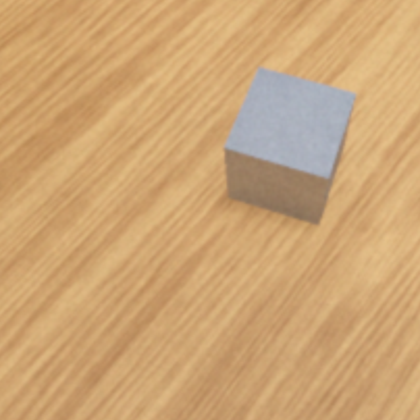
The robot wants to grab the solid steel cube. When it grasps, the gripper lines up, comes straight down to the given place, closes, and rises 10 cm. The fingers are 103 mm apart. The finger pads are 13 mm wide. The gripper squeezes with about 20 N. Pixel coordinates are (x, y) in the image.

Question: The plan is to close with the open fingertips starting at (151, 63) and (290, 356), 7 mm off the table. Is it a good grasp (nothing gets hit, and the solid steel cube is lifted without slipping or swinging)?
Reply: No
